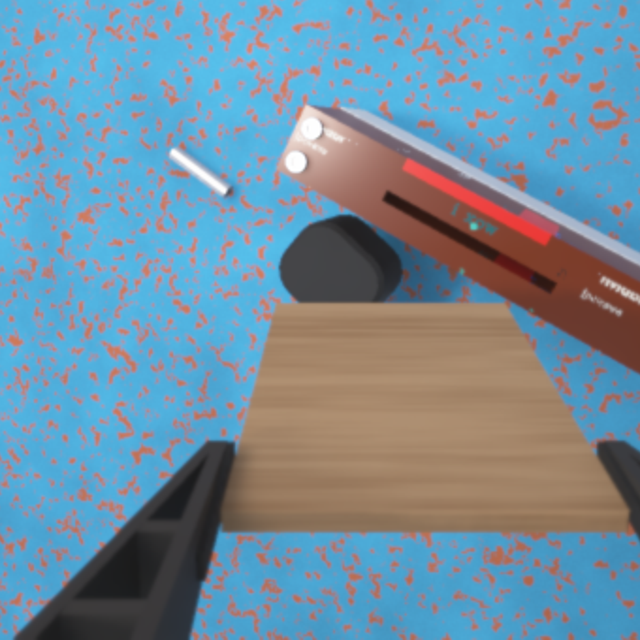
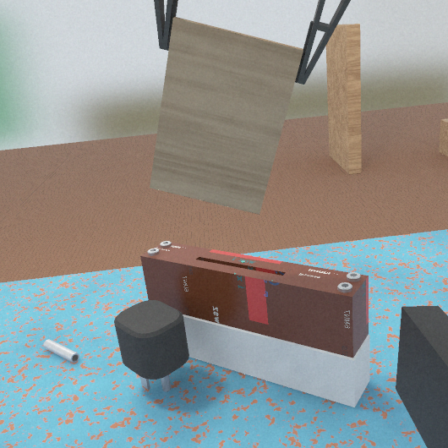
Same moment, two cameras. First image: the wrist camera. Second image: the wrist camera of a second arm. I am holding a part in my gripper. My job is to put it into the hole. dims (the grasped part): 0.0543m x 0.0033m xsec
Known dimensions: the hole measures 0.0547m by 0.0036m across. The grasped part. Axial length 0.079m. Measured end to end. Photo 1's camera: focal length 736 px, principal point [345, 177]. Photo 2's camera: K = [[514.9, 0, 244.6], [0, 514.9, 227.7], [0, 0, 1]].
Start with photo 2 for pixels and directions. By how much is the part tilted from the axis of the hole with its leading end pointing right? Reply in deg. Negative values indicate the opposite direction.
-17

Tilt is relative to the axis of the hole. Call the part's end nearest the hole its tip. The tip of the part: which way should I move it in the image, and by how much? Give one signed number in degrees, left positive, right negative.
-17°

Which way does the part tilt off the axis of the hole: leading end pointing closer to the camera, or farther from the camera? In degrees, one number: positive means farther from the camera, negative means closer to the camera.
11

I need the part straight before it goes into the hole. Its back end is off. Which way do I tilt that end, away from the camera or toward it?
Away from the camera.

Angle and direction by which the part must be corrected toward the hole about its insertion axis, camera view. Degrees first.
26° clockwise

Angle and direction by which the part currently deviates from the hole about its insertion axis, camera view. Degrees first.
26° counterclockwise

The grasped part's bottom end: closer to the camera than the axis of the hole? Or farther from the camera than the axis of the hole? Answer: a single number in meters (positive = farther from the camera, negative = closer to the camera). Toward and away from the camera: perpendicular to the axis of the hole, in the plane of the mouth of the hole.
-0.0097

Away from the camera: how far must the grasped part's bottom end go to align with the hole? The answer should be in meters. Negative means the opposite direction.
0.0097
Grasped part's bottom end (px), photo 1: [390, 309]
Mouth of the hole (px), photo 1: [466, 240]
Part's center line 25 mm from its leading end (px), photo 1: [397, 353]
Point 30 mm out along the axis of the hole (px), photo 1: [447, 256]
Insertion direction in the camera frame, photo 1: [0.31, -0.05, 0.95]
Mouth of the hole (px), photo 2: [238, 265]
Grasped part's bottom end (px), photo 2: [205, 199]
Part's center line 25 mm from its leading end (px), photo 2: [214, 152]
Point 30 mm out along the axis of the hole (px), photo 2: [233, 212]
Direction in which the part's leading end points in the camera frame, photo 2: [-0.21, 0.84, 0.50]
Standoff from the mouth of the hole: 0.0417 m
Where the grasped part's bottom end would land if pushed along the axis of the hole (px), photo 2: [214, 276]
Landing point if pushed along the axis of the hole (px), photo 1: [427, 278]
